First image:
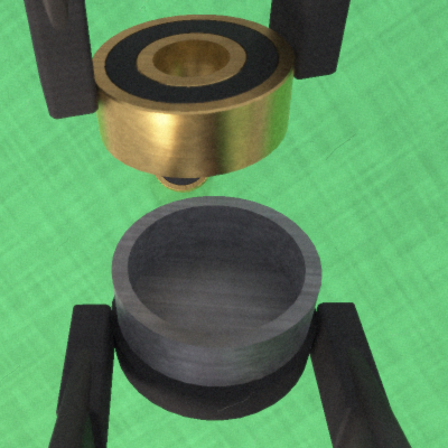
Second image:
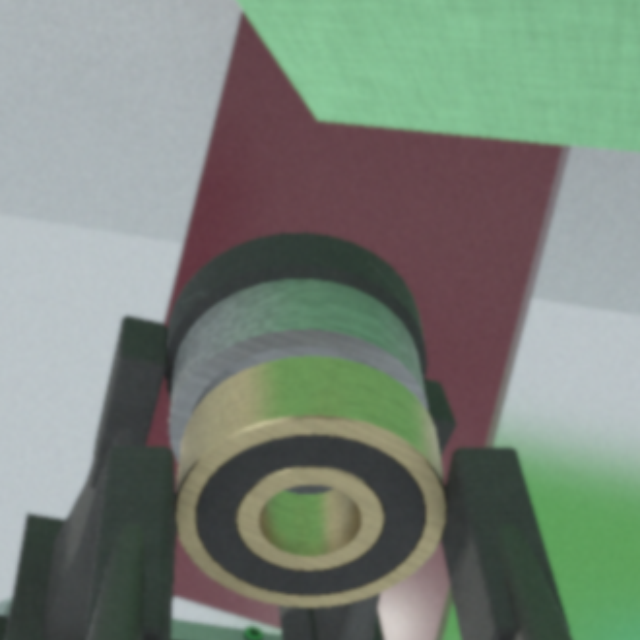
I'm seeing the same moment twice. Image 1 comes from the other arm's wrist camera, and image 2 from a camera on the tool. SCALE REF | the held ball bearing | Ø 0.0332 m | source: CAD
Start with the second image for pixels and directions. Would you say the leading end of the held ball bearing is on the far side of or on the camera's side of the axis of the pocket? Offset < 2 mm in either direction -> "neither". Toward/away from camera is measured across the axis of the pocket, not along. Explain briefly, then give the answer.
The second image: leading end at (308, 460), pocket at (298, 433)
The first image: leading end at (193, 121), pocket at (216, 263)
Let g be the gap along the axis, d the offset away from the second image's camera, and s the offset to the right in the second image
s ≈ 1.2 mm
In the second image it looks 3.5 mm out along the axis: 0.68 g + 0.73 d = 3.5
In the first image it looks 24.7 mm out along the axis: 0.7 g - 0.64 d + 0.32 s = 24.7
Solving: g = 21.1 mm, d = -14.9 mm
Answer: Camera's side
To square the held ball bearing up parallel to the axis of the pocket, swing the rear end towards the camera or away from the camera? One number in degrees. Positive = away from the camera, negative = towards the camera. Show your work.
Leading end at (308, 460)
10 mm back along its center line: (309, 515)
If it were straight, that would be at (312, 517)
The difference has a component of 2.2 px towards the camera
At about 5.49 px/mm, that's 2.2 / 5.49 = 0.4 mm
Its rear end leans asin(0.4 / 10) = 2° that way, so its leading end points away from the camera
Answer: 2
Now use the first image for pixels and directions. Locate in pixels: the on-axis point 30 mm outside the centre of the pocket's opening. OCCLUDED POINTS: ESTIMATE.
(224, 121)
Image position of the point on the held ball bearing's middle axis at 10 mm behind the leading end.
(191, 64)
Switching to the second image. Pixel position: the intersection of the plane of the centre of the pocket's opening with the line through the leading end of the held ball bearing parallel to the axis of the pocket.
(301, 357)
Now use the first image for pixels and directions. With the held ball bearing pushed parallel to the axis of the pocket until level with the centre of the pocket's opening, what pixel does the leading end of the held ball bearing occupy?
(191, 213)
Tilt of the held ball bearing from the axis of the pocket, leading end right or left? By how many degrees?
2 deg right
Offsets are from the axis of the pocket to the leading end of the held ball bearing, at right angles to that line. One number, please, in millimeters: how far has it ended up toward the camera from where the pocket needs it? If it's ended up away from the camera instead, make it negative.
-14.0 mm
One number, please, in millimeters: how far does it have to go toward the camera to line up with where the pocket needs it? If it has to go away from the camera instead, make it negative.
+14.0 mm
